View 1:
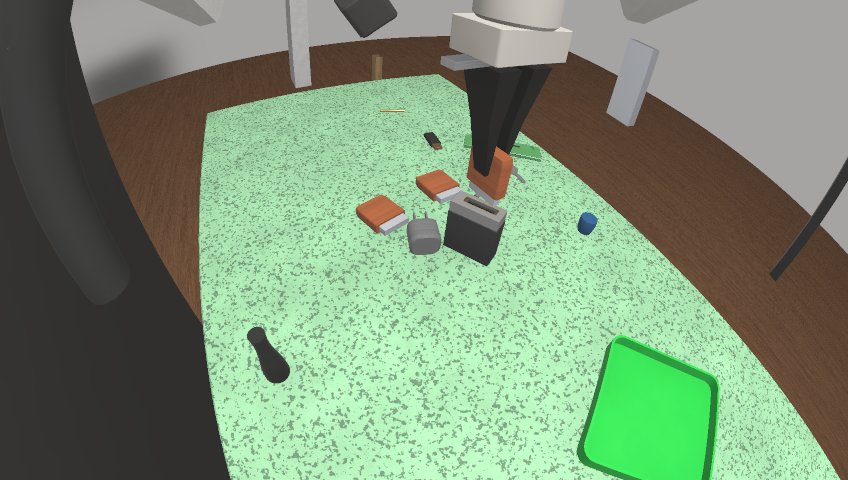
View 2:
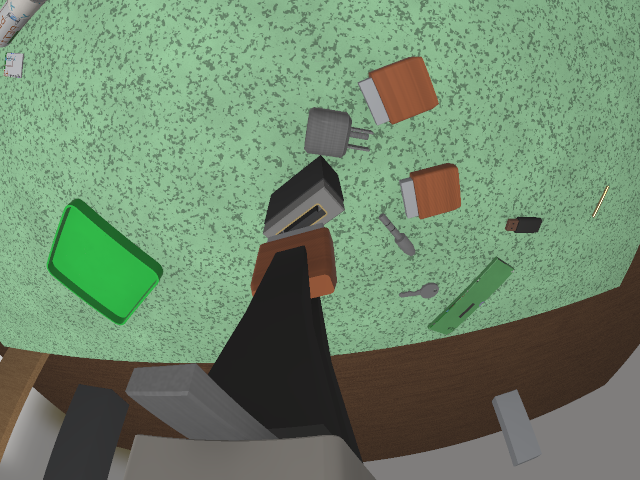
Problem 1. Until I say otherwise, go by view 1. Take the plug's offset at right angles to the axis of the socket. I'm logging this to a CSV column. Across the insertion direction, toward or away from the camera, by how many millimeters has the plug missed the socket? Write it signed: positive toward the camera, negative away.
2.3
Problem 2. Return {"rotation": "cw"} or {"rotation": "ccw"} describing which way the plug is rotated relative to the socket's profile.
{"rotation": "cw"}
